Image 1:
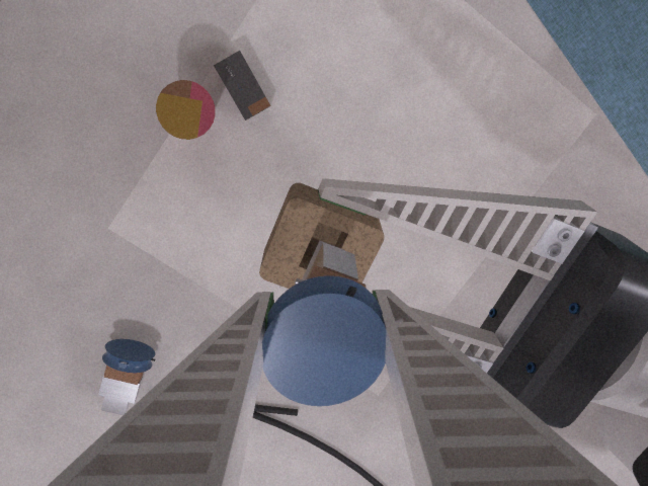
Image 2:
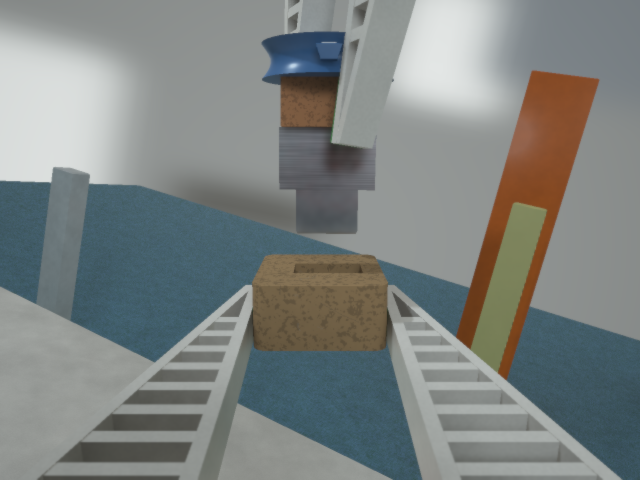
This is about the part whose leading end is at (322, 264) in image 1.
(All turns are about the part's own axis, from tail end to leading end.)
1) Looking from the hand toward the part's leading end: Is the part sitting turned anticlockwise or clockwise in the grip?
Clockwise

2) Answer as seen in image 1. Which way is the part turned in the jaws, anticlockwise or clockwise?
Clockwise

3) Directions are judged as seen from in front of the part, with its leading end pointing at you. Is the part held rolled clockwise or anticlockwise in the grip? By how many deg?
Anticlockwise, 24°

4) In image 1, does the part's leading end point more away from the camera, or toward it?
Away

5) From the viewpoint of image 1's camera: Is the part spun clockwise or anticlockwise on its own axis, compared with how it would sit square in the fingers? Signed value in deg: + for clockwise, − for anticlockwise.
24
